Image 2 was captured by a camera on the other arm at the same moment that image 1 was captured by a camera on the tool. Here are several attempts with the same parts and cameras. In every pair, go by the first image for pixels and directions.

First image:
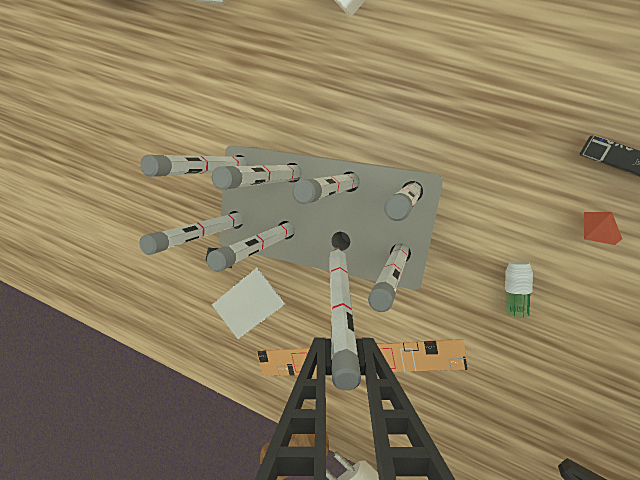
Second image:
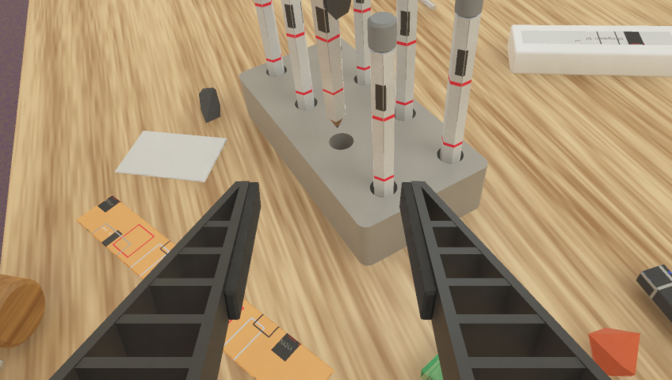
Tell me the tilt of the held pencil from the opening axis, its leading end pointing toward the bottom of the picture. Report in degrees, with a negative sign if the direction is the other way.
-11

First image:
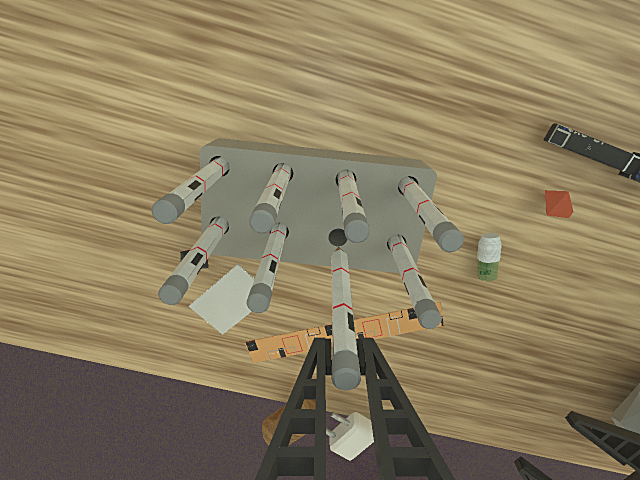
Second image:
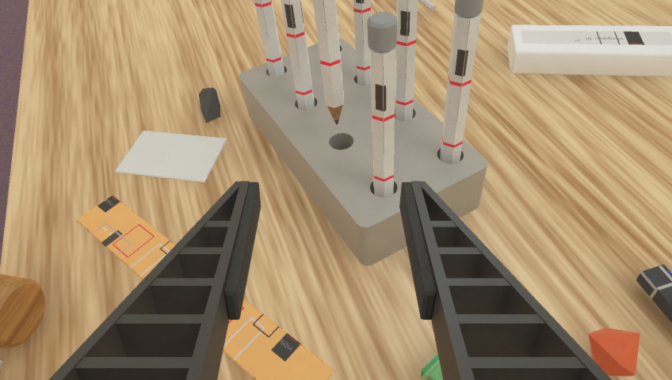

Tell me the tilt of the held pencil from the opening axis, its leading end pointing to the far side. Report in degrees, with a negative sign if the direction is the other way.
0

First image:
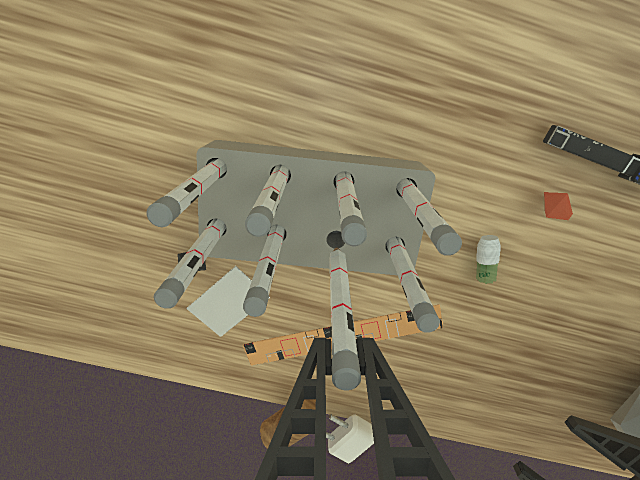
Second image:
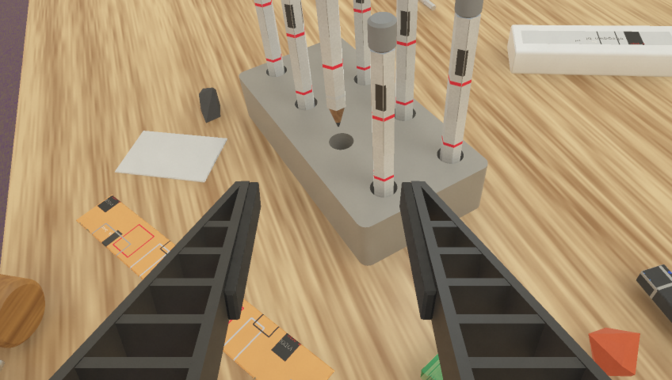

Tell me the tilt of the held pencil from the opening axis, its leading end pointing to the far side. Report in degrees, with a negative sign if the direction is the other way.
0

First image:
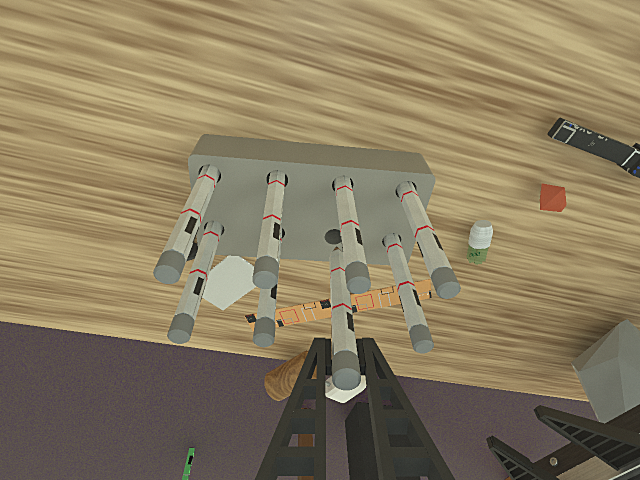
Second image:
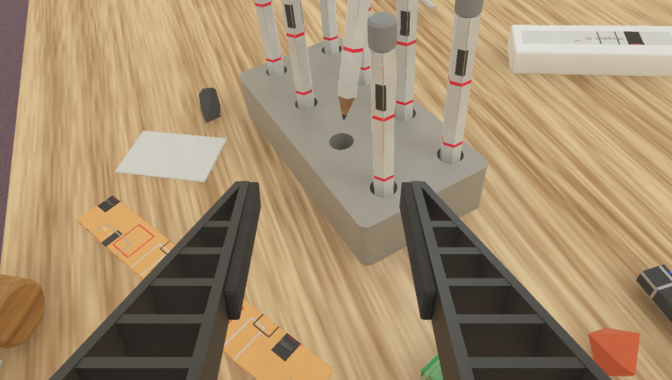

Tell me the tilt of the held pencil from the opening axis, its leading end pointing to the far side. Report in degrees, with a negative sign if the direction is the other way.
14
